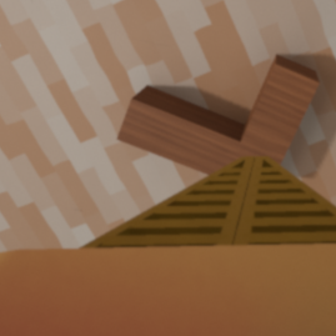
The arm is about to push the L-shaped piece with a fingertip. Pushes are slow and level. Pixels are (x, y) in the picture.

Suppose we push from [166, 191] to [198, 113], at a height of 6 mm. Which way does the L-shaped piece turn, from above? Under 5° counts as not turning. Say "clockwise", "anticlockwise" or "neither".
clockwise

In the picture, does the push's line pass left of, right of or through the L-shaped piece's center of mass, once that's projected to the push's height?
Left of it

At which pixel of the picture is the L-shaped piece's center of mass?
[231, 127]

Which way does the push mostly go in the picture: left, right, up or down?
up
